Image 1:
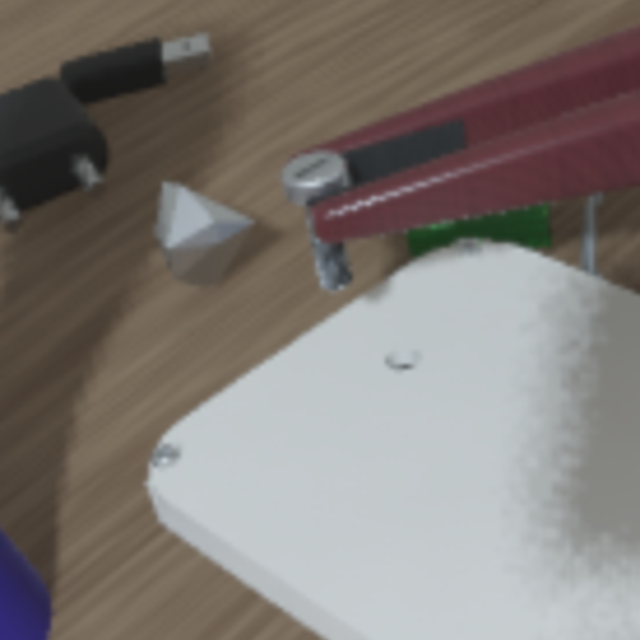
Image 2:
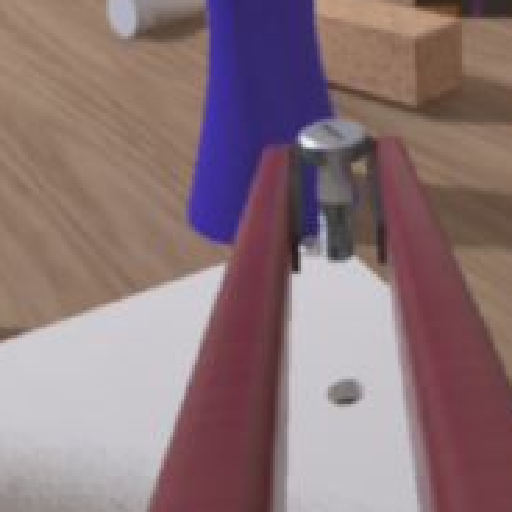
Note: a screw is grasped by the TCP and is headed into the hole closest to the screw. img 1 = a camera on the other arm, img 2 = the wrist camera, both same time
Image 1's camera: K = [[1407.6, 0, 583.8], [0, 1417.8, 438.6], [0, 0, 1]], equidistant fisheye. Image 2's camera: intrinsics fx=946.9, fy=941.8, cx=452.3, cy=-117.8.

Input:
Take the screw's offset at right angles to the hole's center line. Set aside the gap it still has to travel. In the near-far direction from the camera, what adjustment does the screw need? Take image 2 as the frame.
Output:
Move it nearer the camera.

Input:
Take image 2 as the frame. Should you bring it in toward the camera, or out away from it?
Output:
In toward the camera
